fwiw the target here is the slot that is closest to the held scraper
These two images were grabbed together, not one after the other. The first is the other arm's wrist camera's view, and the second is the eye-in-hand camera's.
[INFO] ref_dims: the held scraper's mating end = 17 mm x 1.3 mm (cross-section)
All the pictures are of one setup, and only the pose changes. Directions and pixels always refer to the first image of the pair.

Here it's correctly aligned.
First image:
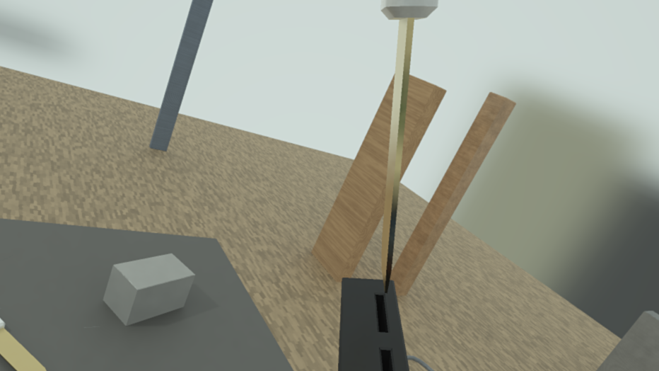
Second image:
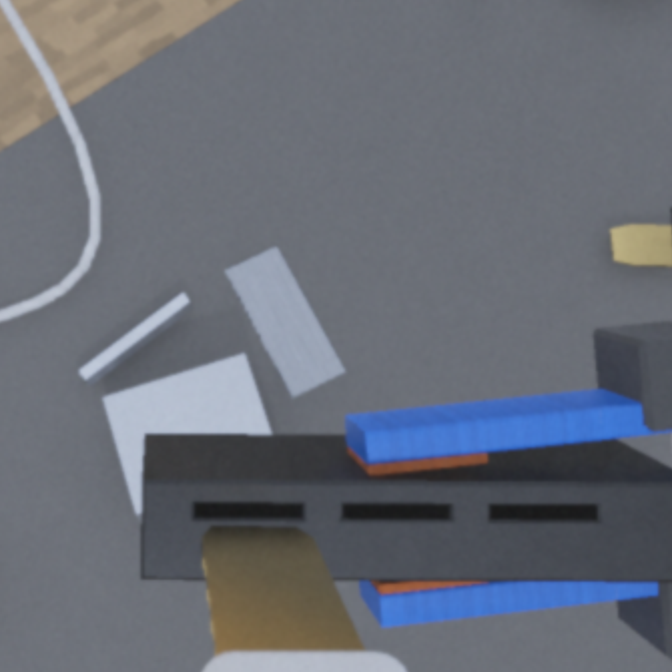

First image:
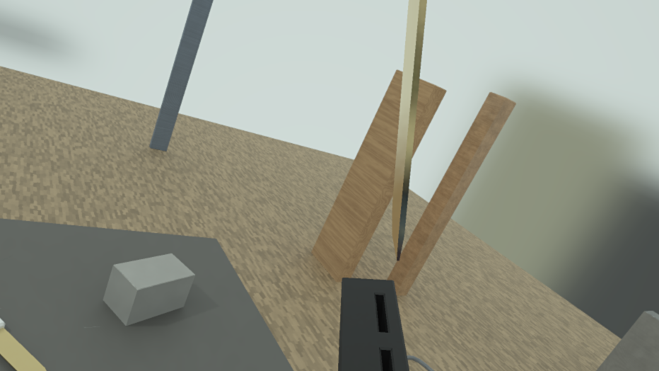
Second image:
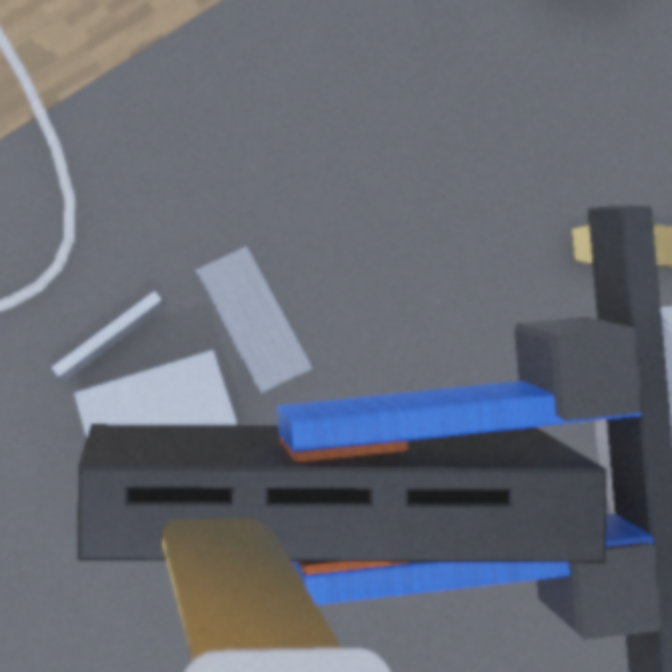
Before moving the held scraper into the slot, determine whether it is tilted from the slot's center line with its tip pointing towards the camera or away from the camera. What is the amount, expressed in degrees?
away, 4.0 degrees
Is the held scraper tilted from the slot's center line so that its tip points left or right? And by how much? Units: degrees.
right, 0.3 degrees
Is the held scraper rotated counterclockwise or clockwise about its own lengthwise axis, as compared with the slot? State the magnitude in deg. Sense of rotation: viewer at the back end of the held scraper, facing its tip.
0.0 degrees
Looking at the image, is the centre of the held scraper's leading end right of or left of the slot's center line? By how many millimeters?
right, 2.2 mm
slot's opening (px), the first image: (381, 311)
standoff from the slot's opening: 23.0 mm

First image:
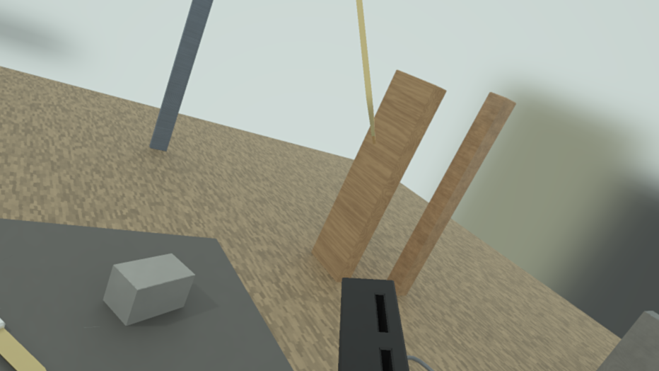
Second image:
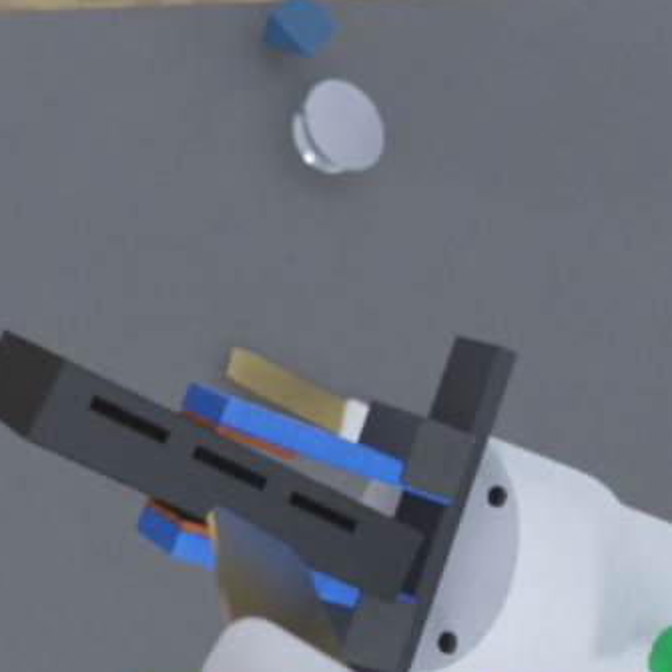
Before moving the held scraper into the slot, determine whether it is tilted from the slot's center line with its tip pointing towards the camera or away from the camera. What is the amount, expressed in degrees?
towards, 21.1 degrees
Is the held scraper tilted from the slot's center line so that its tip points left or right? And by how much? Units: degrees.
right, 10.1 degrees
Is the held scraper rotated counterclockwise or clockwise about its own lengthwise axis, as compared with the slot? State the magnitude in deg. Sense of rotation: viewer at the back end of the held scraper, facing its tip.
clockwise, 3.5 degrees
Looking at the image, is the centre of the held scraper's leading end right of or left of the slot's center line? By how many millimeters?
left, 5.2 mm
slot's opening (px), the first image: (381, 311)
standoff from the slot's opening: 50.1 mm

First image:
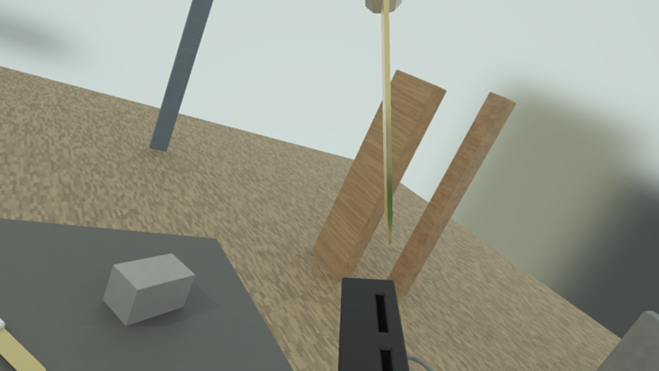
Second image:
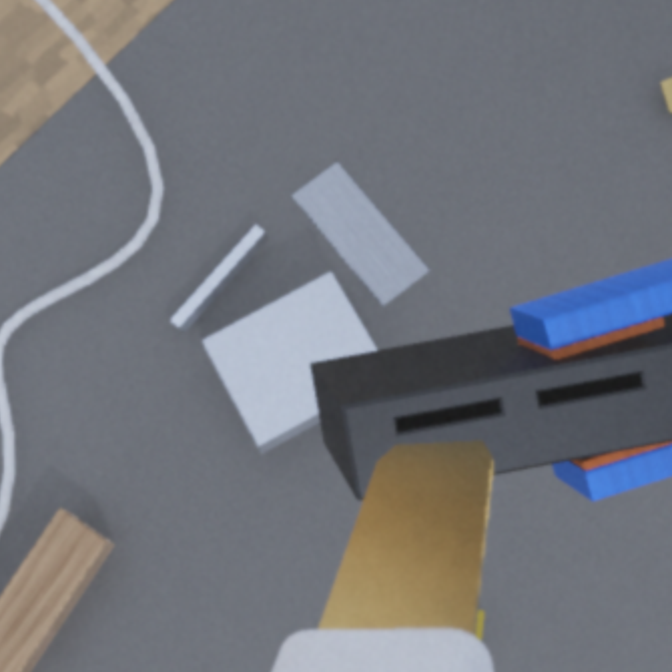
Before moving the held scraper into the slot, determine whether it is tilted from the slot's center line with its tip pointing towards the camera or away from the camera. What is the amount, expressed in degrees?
towards, 18.2 degrees
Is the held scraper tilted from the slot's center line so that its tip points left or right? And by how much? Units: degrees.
right, 5.7 degrees
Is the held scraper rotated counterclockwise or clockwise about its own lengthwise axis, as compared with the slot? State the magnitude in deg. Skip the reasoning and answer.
clockwise, 2.0 degrees
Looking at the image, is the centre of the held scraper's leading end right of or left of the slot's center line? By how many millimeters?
right, 0.3 mm
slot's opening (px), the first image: (381, 311)
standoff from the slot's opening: 19.2 mm

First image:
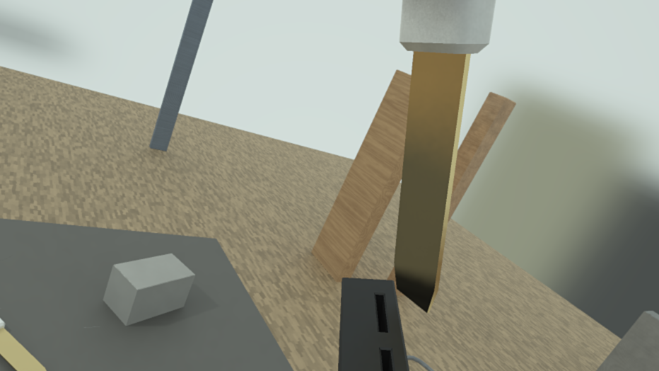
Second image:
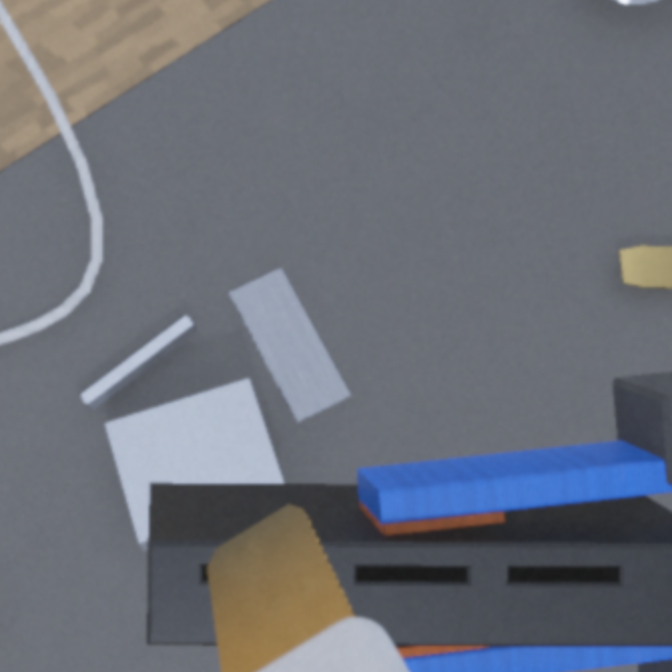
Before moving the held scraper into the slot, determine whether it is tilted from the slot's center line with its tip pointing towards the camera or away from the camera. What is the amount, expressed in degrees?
0.0 degrees
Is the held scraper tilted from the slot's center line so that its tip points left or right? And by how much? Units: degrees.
0.0 degrees
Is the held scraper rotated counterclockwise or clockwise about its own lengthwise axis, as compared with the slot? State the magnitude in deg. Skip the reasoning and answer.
counterclockwise, 31.8 degrees
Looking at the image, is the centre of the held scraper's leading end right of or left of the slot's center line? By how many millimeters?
right, 8.1 mm
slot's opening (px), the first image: (381, 311)
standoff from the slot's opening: 3.4 mm

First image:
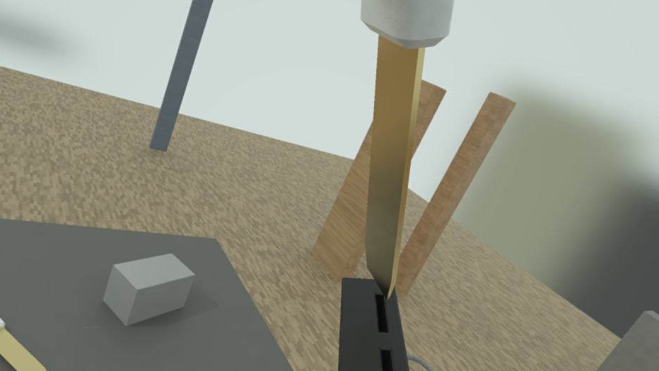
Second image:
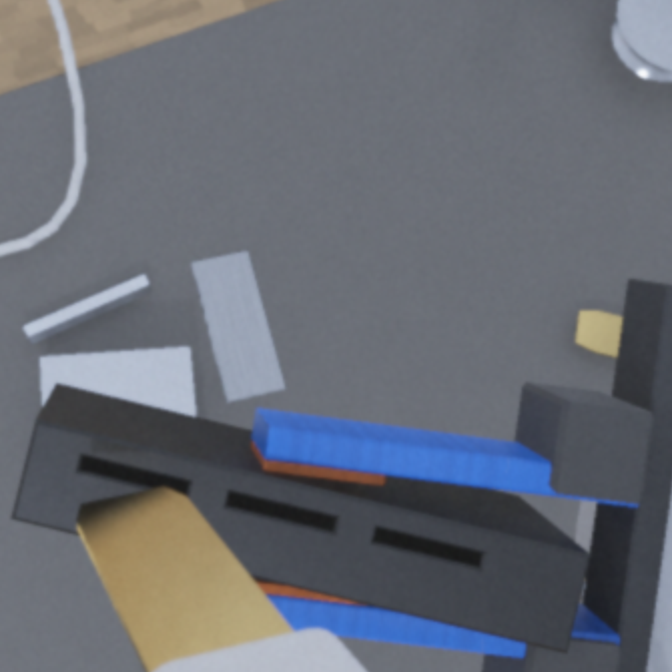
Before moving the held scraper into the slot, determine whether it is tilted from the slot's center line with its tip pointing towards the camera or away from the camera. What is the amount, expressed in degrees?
away, 12.9 degrees
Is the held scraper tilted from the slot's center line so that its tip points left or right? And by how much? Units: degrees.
left, 0.7 degrees
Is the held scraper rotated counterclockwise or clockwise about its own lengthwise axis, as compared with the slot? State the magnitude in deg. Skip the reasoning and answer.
counterclockwise, 21.9 degrees
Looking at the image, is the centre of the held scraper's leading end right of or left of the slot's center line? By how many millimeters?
left, 1.8 mm
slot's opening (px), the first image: (381, 311)
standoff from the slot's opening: 8.5 mm
